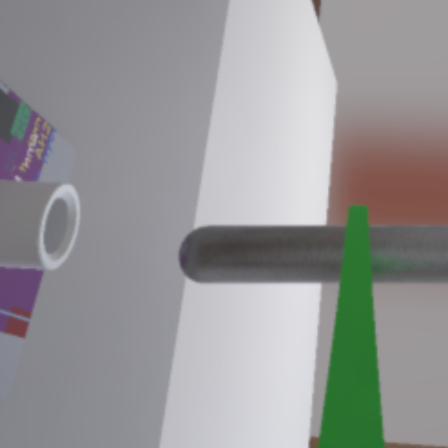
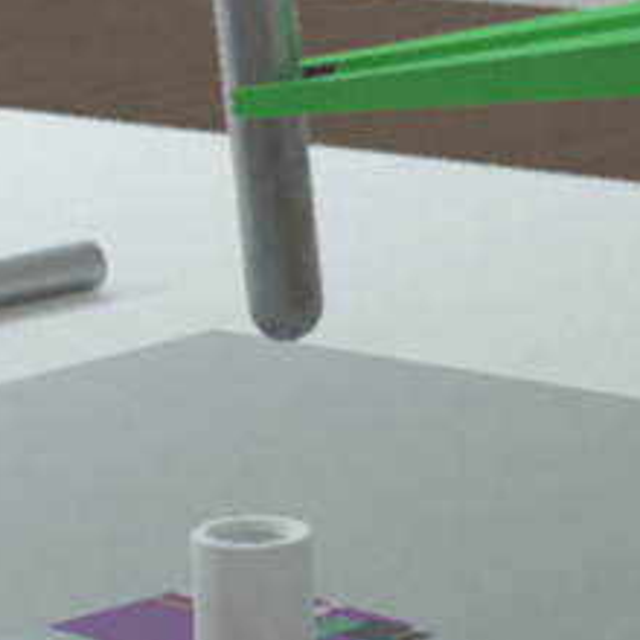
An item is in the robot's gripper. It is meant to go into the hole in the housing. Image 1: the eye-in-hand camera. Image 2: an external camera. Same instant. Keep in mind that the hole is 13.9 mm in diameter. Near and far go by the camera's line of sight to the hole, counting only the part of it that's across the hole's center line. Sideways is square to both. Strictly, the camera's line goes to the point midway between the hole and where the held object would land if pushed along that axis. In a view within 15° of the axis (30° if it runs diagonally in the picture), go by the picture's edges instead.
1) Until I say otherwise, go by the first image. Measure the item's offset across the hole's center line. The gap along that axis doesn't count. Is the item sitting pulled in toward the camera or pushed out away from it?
Pulled in toward the camera, 5.4 mm.
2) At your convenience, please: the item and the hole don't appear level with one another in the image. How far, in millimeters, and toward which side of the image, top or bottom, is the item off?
Toward the bottom, 5.2 mm
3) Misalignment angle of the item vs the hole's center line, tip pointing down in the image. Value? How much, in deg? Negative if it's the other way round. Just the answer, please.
3
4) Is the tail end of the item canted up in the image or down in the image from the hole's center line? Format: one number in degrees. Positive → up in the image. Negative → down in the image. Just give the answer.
3
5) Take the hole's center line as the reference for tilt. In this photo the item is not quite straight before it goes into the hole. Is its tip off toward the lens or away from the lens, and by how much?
Toward the lens, 3°
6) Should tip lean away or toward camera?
away
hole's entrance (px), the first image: [60, 225]
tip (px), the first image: [179, 254]
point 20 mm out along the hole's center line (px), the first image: [136, 229]
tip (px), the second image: [289, 340]
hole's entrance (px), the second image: [252, 531]
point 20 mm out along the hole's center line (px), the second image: [249, 419]
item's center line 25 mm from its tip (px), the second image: [275, 198]
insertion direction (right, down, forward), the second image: [0.02, 0.96, 0.27]
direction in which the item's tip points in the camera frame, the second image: [0.10, 0.95, 0.28]
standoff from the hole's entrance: 33.7 mm
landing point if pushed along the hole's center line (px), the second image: [294, 528]
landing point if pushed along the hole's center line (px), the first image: [46, 246]
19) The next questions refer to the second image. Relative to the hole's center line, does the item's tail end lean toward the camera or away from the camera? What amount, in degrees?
1 deg toward
